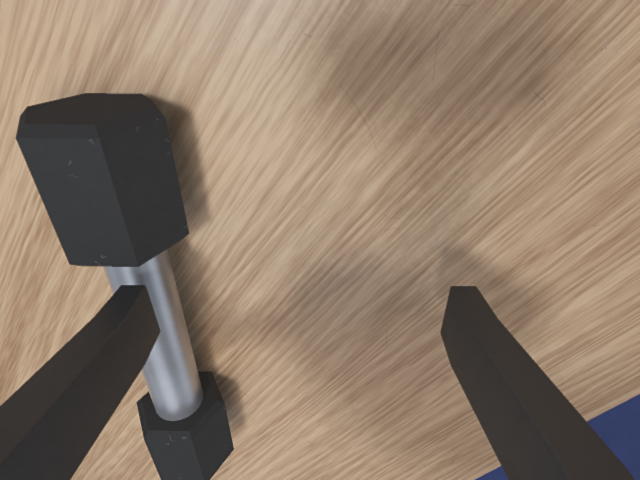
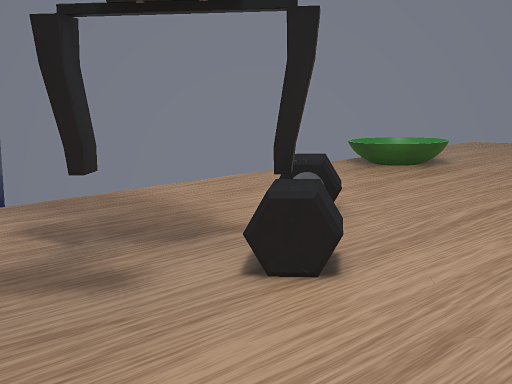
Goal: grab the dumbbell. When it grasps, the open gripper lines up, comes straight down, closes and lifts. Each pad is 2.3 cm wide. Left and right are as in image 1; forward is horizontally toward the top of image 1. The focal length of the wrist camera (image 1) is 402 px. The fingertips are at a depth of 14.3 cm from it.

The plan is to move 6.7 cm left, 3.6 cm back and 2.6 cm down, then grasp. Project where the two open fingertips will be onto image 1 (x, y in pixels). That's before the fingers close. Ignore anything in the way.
(47, 325) and (271, 326)

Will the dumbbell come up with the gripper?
Yes.

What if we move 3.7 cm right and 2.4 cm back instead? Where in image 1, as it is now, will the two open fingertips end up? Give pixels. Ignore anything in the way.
(261, 356) and (529, 357)
